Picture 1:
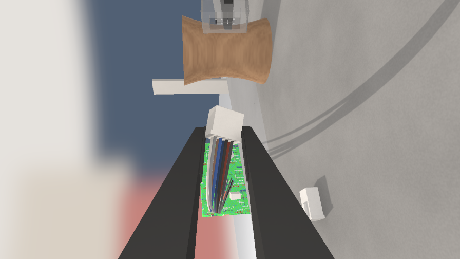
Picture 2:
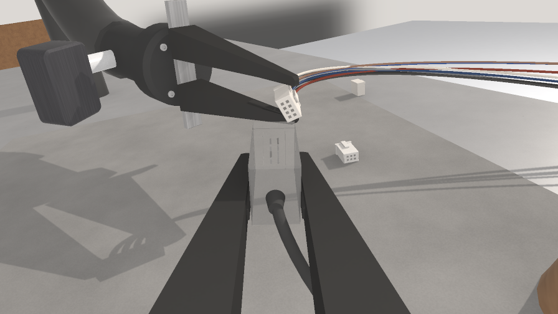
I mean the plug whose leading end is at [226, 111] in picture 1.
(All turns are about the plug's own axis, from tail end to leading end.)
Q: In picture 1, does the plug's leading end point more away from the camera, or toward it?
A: away
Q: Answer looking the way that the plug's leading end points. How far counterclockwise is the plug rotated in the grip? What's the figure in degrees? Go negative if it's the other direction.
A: -27
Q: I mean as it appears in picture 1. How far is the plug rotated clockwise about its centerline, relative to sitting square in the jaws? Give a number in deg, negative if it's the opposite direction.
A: 27
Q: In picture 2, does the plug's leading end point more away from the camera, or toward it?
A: toward
